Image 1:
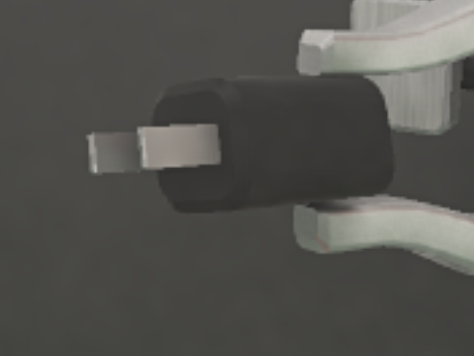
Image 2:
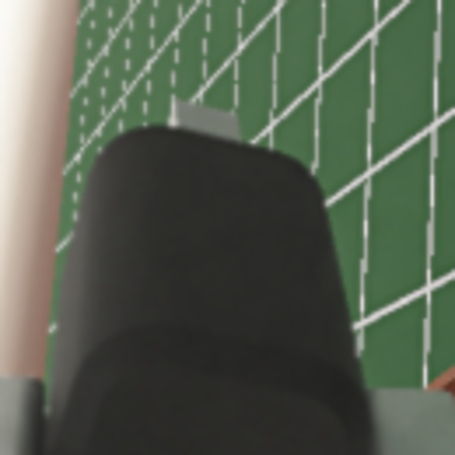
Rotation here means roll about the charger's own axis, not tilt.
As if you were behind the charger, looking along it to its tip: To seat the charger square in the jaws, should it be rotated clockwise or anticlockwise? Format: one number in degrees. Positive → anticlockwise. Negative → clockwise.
12.7
